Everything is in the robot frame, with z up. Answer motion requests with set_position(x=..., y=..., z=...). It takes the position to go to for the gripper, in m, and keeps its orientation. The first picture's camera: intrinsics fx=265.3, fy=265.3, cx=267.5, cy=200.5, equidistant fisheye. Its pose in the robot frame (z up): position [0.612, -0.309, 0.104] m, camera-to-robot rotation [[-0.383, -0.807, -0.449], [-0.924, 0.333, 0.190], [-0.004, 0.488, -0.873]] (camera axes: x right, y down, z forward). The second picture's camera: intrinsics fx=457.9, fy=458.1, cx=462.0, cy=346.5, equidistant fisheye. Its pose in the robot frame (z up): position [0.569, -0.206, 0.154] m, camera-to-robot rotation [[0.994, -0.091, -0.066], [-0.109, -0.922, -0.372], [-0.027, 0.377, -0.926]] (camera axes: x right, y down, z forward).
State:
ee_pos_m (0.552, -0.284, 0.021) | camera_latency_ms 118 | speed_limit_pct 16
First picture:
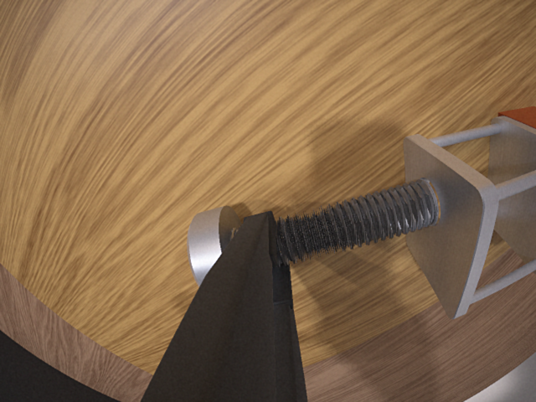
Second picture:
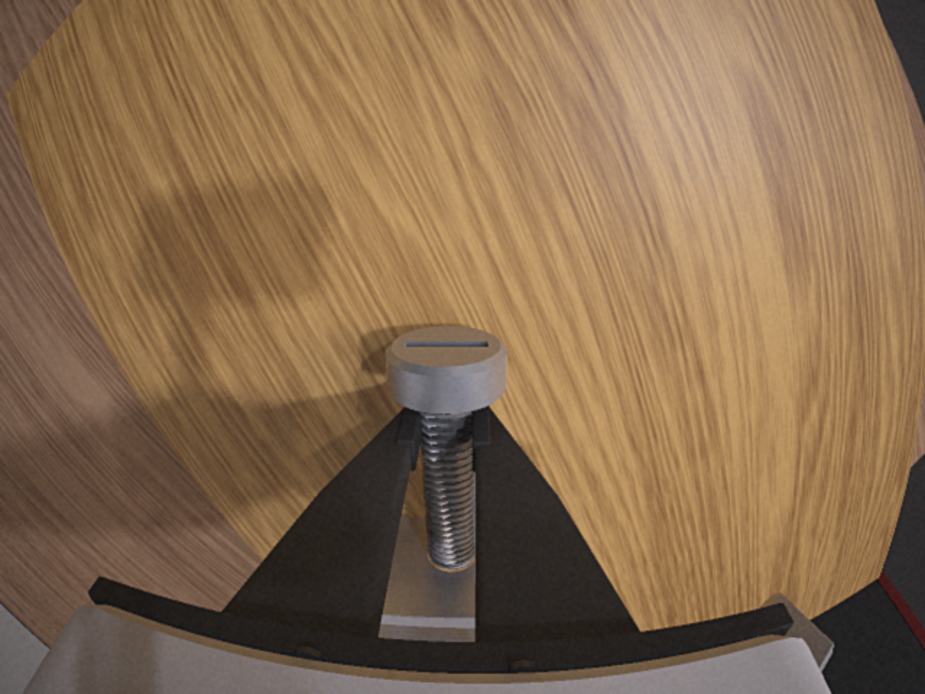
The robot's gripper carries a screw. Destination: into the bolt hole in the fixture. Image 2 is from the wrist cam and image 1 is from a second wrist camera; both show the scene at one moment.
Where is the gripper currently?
(0.552, -0.284, 0.021)
